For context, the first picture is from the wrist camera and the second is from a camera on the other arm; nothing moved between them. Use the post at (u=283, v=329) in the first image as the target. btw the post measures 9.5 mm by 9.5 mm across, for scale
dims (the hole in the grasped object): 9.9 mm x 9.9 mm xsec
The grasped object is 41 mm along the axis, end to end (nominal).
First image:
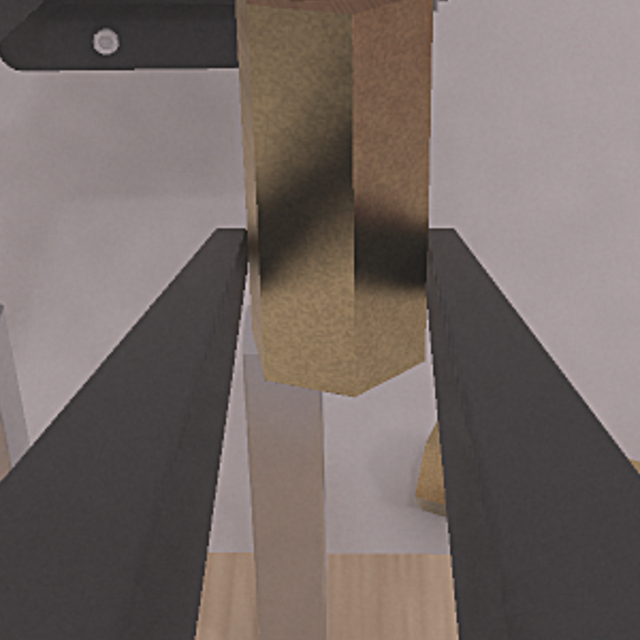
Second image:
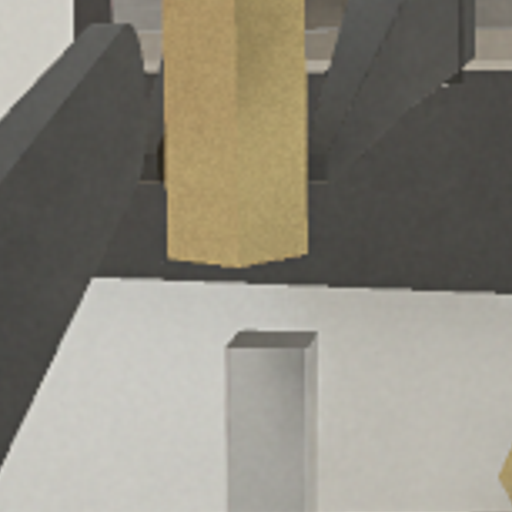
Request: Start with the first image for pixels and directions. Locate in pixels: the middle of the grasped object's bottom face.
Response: (336, 347)
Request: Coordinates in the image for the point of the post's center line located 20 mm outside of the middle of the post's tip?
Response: (278, 189)
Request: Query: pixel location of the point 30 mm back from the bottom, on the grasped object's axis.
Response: (332, 87)
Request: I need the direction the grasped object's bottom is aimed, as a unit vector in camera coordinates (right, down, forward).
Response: [0.02, 0.88, 0.47]
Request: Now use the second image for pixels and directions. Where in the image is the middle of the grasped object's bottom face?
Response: (237, 246)
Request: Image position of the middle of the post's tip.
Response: (272, 339)
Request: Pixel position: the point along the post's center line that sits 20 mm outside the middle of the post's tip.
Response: (272, 166)
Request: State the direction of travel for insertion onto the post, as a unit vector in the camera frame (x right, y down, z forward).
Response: [0.00, 1.00, 0.01]
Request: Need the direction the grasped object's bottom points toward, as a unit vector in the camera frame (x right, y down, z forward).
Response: [0.00, 0.99, 0.13]
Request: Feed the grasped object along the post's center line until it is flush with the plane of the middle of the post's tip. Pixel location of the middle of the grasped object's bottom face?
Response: (237, 315)
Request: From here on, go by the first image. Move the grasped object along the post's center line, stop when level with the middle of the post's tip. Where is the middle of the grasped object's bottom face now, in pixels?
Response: (337, 408)
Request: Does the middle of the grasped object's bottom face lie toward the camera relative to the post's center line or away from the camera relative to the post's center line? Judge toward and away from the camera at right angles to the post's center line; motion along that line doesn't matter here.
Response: Toward
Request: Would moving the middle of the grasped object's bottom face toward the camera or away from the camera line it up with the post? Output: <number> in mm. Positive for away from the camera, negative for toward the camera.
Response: 14
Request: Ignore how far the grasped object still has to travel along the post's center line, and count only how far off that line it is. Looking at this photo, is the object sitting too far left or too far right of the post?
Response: It's sitting too far right.
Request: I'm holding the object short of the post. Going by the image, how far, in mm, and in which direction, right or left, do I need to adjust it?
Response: 6 mm, left
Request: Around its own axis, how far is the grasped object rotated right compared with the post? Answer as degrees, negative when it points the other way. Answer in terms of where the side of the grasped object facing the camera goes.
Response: 11
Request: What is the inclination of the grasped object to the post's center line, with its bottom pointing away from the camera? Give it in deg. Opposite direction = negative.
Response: -7
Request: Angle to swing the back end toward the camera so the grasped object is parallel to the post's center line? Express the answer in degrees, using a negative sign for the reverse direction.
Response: 7
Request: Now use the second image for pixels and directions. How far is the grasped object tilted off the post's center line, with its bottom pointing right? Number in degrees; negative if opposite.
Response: 1
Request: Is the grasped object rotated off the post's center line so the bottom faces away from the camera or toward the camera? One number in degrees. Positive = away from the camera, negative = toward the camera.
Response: 7
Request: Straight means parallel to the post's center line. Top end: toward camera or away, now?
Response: toward
